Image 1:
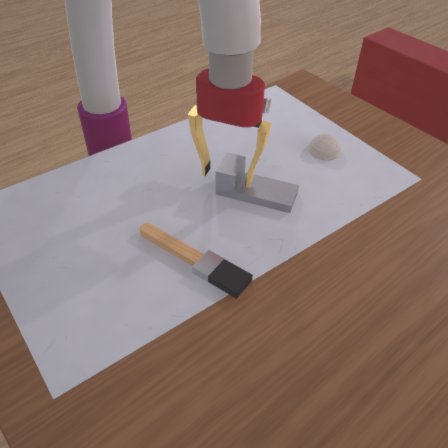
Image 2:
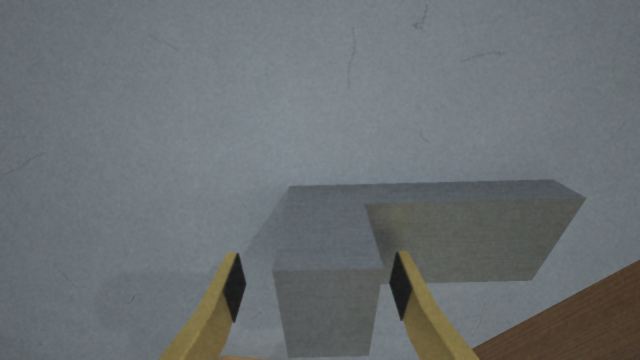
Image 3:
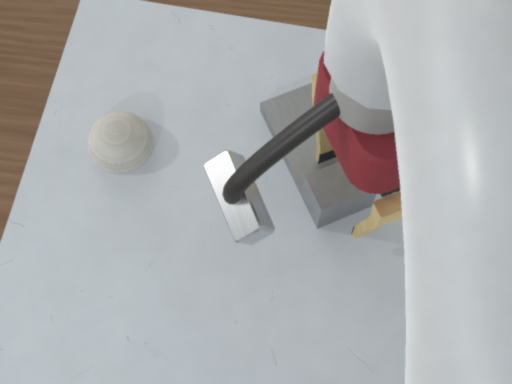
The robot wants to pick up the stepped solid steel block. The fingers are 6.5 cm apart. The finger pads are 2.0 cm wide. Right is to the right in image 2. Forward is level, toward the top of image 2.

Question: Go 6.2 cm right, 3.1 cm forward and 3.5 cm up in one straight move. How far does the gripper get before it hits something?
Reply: About 2.5 cm
